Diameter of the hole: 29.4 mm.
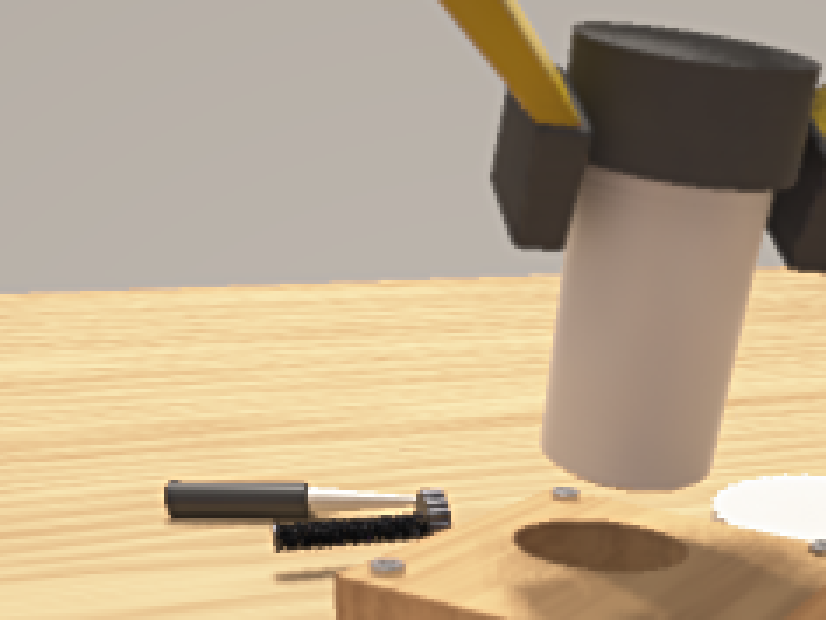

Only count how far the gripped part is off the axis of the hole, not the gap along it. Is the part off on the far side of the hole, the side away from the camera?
Yes

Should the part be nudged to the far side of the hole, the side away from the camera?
No

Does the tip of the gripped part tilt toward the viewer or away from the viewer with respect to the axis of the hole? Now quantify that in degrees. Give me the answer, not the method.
away, 9 degrees

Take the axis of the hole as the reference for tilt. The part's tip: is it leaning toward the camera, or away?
away

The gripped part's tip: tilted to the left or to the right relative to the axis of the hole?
left

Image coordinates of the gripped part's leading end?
[624, 459]

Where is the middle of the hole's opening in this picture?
[601, 544]

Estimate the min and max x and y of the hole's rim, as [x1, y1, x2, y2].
[513, 519, 689, 572]

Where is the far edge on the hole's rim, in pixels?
[603, 520]

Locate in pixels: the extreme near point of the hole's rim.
[597, 571]

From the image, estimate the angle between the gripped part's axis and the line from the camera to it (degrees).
69 degrees

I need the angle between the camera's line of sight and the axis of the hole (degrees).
74 degrees

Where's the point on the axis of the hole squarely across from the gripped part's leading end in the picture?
[609, 462]

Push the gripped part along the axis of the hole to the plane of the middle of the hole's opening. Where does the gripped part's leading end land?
[616, 540]
